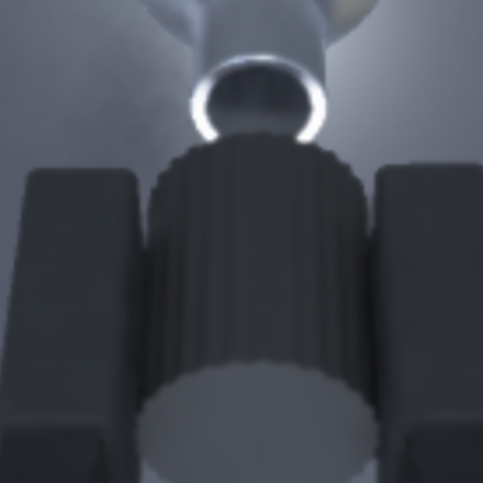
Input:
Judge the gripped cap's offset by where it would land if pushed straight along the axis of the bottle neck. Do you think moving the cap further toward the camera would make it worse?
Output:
No
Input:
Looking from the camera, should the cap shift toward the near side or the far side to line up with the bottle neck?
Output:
Near side
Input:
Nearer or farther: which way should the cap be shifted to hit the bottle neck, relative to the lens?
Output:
Nearer
